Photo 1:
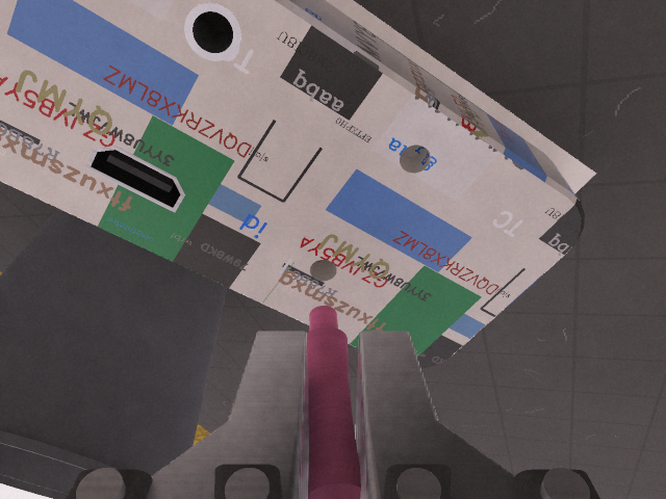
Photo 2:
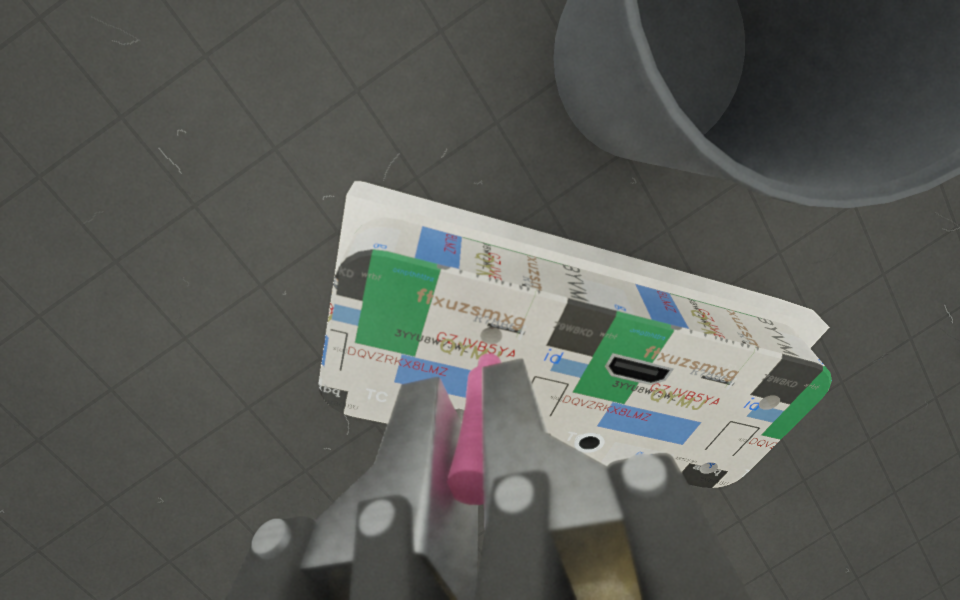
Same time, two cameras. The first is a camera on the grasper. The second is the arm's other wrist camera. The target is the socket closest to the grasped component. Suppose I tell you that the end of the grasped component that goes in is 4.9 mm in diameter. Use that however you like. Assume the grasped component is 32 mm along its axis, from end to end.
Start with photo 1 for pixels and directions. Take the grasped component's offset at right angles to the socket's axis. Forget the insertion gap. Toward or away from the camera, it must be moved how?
Toward the camera

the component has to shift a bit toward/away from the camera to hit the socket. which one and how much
toward, 1.5 mm

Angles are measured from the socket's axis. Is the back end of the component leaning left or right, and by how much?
Right, 4°

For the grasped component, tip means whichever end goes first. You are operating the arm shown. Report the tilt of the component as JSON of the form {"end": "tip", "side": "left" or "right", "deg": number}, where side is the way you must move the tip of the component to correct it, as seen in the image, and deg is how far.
{"end": "tip", "side": "right", "deg": 4}

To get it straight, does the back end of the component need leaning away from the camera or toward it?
Toward the camera
